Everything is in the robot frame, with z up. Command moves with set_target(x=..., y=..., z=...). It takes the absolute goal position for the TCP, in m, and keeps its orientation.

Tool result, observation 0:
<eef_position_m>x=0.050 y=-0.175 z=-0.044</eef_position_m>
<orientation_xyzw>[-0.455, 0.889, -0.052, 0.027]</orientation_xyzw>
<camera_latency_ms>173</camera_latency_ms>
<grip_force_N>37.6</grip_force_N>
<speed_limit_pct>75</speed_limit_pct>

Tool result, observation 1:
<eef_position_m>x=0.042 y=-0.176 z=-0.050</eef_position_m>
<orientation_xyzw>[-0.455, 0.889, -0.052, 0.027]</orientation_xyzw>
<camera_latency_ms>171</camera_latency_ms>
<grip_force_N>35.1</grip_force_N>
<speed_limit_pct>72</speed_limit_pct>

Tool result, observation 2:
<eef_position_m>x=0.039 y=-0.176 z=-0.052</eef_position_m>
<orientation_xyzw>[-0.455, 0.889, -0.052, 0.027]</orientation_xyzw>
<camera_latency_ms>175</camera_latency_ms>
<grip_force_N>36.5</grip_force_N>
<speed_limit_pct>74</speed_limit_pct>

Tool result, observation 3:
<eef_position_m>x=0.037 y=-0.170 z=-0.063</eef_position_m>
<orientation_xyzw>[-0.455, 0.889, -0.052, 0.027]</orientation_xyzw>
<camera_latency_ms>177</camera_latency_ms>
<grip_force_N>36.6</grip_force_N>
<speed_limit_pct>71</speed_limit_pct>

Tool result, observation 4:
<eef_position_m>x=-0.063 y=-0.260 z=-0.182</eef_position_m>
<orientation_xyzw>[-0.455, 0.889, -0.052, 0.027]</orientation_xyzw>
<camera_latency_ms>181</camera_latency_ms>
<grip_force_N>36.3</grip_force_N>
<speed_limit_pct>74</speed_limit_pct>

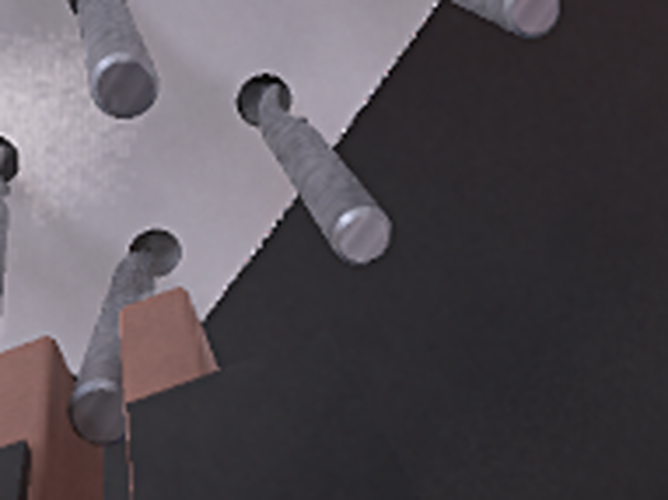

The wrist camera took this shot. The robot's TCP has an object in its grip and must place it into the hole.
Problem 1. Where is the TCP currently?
x=-0.063 y=-0.260 z=-0.182
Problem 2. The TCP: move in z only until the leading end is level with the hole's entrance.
set_target(x=-0.063, y=-0.260, z=-0.183)
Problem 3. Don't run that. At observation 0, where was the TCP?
x=0.050 y=-0.175 z=-0.044
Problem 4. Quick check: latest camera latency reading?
181 ms
